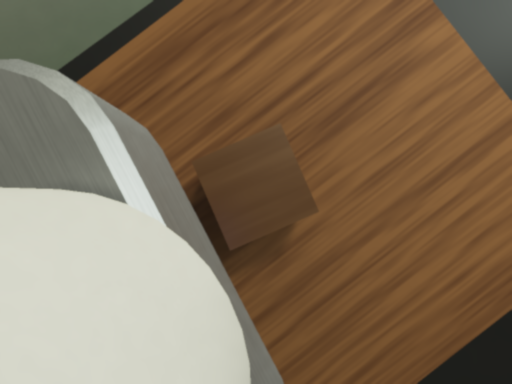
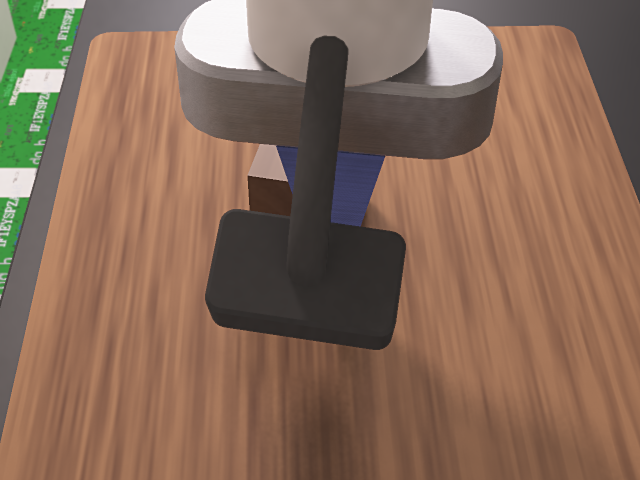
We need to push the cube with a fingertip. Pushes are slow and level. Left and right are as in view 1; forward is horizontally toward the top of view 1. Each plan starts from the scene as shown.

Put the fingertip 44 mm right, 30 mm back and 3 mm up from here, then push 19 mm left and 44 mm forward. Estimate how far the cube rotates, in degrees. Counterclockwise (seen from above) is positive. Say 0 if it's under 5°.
-14

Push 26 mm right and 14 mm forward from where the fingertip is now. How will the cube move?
It slides, and turns counterclockwise by about 15° (seen from above).

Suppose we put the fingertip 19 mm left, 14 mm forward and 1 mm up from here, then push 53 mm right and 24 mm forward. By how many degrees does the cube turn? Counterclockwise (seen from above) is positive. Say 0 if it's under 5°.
0
